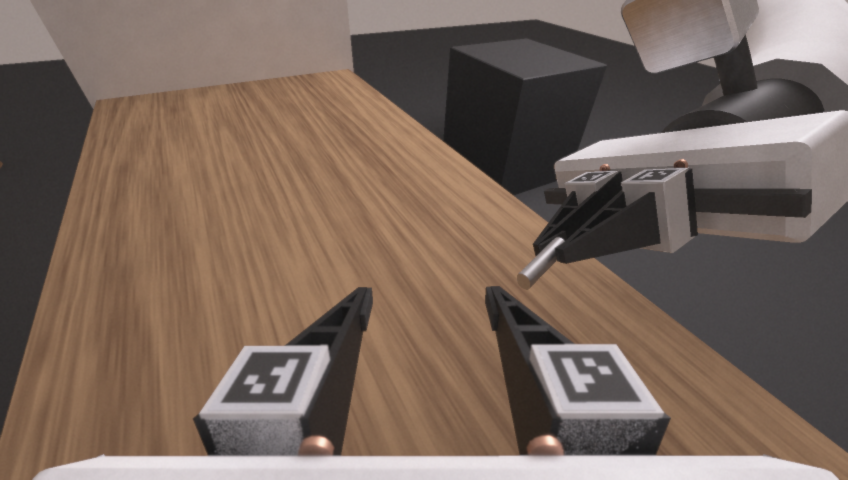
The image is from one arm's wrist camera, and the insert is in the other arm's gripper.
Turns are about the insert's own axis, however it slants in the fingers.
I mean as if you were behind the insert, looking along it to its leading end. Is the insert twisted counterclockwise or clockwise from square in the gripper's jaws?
Counterclockwise
